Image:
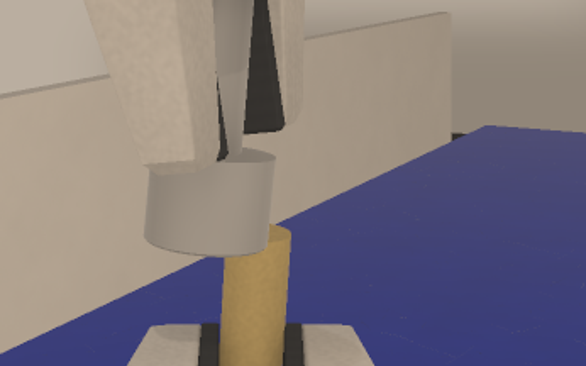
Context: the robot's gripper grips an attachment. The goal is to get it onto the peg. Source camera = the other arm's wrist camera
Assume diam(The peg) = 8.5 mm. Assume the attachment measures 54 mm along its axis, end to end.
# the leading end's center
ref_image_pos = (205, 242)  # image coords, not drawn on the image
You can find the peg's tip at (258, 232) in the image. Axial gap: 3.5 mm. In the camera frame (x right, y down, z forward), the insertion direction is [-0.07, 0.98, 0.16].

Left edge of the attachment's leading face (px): (143, 236)
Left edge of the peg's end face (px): (226, 230)
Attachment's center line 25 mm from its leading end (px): (226, 21)
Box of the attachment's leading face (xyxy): [143, 227, 266, 257]
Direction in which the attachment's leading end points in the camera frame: [-0.10, 0.99, 0.08]
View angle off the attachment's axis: 77°
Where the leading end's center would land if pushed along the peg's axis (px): (204, 271)

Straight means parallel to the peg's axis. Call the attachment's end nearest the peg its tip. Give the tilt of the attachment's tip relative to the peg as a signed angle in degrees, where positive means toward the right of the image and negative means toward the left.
-2°

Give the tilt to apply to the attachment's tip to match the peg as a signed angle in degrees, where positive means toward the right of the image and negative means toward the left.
+2°

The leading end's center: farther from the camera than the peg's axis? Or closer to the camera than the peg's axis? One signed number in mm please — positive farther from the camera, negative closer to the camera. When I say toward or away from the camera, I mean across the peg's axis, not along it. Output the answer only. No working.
-16.2

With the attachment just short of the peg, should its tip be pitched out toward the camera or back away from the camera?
Back away from the camera

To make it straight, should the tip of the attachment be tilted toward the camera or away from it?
The tip should be tilted 5° away from the camera.

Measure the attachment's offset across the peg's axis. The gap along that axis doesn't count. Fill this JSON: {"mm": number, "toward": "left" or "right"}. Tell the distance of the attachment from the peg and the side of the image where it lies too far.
{"mm": 6.3, "toward": "left"}

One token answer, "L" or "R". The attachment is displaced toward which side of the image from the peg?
L
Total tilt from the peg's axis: 5°
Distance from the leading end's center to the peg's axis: 17.4 mm
